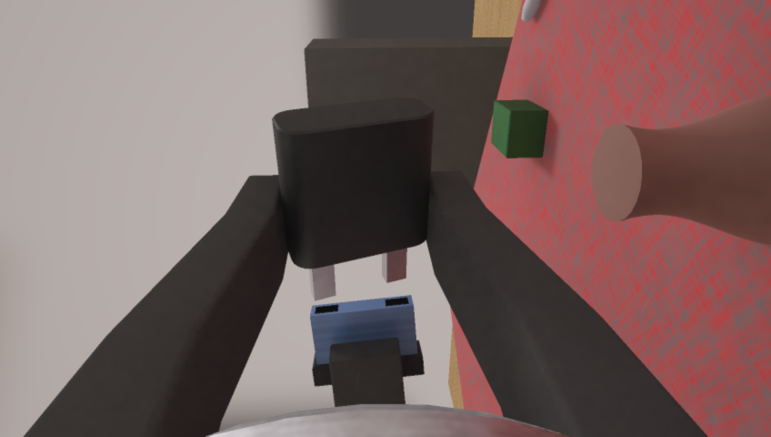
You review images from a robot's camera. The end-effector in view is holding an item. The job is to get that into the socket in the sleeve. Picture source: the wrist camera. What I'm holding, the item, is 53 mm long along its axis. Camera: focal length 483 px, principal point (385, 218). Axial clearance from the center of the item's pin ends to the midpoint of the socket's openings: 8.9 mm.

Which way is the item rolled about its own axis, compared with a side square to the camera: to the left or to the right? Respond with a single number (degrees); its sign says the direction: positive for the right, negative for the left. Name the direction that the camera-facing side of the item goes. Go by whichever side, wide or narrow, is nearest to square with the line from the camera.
18
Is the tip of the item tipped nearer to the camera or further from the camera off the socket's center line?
Further
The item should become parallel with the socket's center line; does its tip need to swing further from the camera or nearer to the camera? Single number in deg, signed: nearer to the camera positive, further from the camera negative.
16
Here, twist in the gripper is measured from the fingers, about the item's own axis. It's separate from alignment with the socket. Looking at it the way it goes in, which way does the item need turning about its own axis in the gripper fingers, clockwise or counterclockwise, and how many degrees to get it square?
18° clockwise
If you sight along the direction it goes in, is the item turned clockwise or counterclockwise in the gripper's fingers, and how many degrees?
Counterclockwise, 18 degrees
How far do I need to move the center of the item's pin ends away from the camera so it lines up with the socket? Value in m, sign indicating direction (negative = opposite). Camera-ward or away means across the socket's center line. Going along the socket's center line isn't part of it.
0.0057
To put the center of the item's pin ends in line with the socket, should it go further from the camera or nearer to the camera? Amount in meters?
0.0057 m further
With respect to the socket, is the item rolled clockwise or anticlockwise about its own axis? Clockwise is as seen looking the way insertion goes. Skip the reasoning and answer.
Anticlockwise
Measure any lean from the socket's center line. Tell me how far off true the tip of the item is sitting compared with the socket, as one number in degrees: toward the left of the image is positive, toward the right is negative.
4°
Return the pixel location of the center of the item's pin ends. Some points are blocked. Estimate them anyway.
(359, 286)
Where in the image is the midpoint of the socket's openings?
(361, 305)
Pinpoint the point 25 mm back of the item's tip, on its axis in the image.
(357, 213)
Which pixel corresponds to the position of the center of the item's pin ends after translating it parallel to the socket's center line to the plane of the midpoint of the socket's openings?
(362, 313)
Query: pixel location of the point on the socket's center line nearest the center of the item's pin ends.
(358, 279)
